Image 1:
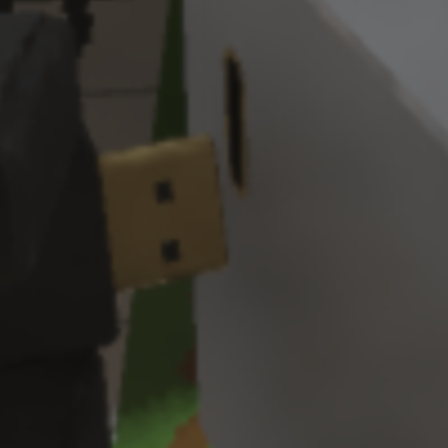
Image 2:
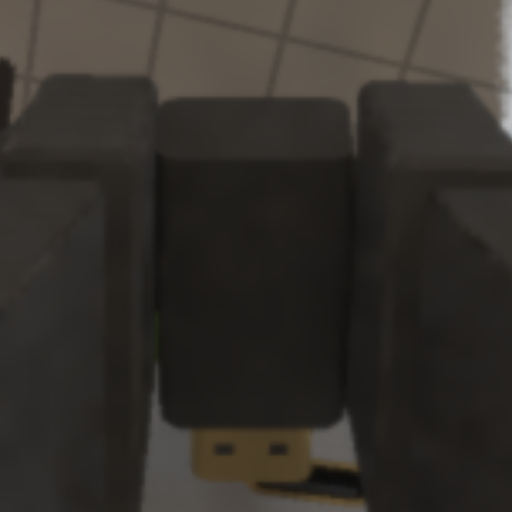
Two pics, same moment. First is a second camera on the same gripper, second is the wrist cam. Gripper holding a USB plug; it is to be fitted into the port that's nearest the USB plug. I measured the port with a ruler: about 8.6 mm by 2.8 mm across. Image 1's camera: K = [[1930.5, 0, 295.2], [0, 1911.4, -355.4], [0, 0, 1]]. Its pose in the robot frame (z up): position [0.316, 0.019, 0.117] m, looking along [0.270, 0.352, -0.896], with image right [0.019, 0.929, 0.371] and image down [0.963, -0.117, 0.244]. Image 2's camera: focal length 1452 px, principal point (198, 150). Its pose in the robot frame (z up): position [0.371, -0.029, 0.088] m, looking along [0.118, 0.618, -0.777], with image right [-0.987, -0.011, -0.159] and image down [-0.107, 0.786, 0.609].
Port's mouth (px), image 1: (236, 122)
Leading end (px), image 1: (219, 201)
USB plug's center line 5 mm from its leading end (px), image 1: (134, 218)
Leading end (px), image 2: (250, 471)
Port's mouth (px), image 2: (310, 479)
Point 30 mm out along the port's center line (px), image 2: (340, 145)
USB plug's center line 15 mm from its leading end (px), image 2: (252, 301)
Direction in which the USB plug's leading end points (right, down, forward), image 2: [0.01, 0.84, 0.53]
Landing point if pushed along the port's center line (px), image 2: (250, 486)
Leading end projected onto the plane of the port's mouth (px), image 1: (245, 194)
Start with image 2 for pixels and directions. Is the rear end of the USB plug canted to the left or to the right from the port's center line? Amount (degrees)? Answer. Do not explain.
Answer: 2 degrees left
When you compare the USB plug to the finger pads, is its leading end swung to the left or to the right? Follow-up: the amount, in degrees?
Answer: 1 degree right
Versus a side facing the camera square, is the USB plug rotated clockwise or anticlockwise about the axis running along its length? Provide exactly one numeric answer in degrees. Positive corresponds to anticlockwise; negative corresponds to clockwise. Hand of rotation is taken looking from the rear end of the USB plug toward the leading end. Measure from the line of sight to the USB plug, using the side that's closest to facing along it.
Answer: 1
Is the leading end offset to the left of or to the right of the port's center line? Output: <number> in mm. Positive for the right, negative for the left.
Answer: -4
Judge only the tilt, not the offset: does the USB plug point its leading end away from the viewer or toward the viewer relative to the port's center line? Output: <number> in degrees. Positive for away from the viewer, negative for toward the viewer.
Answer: -6
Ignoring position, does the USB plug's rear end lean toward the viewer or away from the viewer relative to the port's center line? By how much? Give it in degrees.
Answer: 6 degrees away
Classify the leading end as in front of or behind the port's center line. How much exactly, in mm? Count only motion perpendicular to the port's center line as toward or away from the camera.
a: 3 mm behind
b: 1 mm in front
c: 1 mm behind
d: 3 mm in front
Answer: b
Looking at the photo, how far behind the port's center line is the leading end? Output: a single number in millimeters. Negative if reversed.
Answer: -1
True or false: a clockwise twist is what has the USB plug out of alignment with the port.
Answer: False
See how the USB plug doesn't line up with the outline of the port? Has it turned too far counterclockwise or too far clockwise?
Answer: counterclockwise
